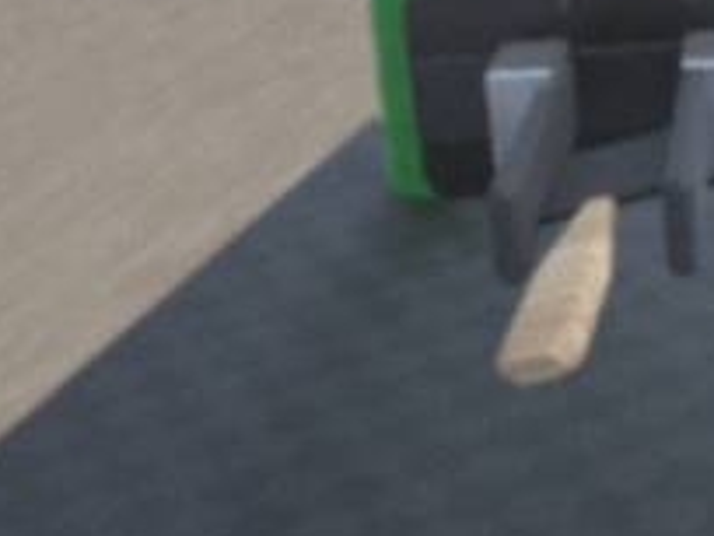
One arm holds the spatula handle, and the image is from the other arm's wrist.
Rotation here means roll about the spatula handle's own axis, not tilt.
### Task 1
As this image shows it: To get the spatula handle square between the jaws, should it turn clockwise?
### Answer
yes
